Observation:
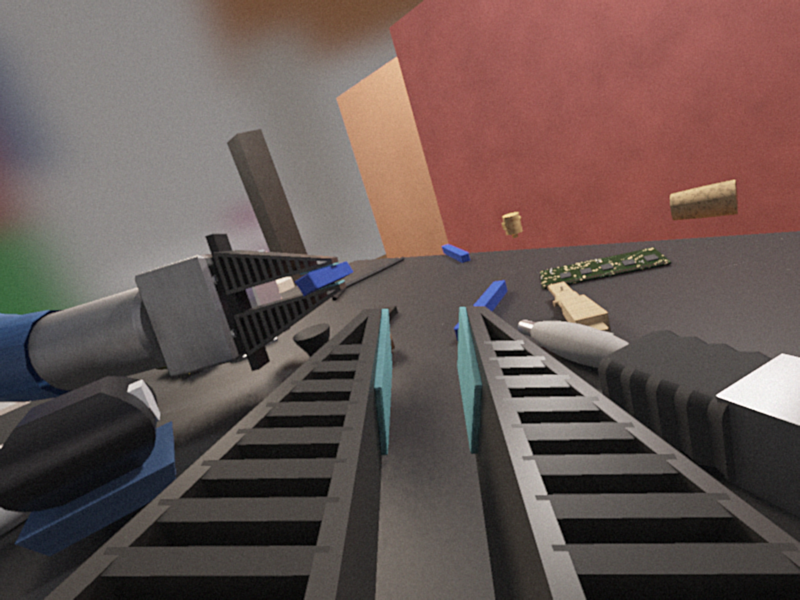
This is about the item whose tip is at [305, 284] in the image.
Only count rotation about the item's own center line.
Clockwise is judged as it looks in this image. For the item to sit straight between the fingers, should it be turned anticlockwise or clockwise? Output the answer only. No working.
Clockwise

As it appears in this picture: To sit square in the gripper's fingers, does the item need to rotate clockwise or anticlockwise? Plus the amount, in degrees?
Clockwise, 15 degrees

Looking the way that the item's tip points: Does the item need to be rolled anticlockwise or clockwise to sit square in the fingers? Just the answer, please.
Anticlockwise

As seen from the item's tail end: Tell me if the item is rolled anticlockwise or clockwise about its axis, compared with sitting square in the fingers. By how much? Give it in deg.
Clockwise, 15 degrees

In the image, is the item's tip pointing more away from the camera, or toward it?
Toward
